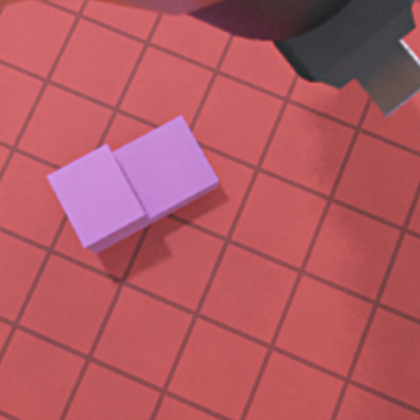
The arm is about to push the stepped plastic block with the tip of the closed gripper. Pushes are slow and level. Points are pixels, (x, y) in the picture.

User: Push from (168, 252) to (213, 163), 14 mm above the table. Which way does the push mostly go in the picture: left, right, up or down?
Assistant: up

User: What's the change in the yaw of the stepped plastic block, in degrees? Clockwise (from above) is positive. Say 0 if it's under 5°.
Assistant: -22
